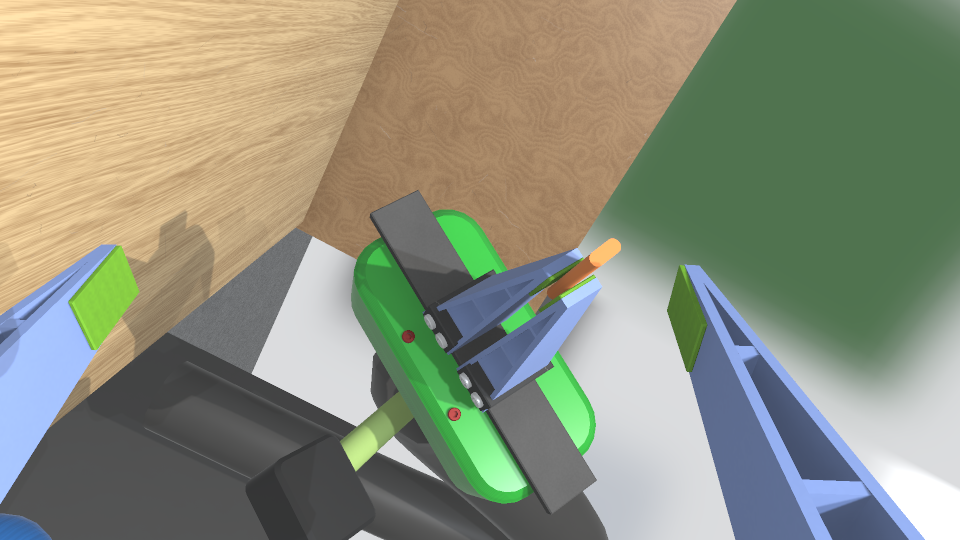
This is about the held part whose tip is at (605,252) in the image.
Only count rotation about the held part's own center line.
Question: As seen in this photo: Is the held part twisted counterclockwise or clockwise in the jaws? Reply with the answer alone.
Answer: Counterclockwise

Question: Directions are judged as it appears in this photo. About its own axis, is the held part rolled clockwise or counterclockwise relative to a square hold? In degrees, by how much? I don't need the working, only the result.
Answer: Counterclockwise, 6.2 degrees

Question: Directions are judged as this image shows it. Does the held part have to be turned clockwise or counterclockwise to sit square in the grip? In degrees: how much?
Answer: Clockwise, 6.2 degrees

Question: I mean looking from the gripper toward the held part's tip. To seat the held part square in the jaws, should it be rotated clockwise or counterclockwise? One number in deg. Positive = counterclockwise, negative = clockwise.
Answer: 6.2
